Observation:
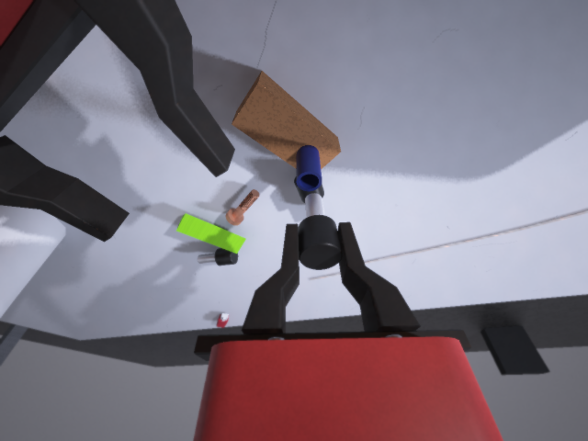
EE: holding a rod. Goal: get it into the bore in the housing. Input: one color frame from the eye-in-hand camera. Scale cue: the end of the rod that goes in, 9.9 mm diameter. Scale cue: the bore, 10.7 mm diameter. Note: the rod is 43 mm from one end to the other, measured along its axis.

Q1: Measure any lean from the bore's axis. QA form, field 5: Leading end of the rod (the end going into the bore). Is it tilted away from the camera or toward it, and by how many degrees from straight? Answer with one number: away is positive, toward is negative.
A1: 6°
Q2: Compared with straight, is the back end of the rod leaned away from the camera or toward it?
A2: Toward the camera
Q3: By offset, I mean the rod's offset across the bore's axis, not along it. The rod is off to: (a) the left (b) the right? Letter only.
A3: b
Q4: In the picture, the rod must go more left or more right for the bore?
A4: More left
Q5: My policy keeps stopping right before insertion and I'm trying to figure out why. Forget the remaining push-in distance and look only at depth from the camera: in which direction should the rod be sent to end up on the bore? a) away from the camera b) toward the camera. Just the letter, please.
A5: b
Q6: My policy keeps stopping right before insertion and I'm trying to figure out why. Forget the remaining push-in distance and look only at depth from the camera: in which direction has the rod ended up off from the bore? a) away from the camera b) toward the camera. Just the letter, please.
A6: a
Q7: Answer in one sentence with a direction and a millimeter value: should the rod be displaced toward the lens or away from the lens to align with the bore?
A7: It should be displaced 10 mm toward the lens.
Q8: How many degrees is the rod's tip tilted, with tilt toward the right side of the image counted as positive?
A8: -2°
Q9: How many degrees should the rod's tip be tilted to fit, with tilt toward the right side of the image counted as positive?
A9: 2°
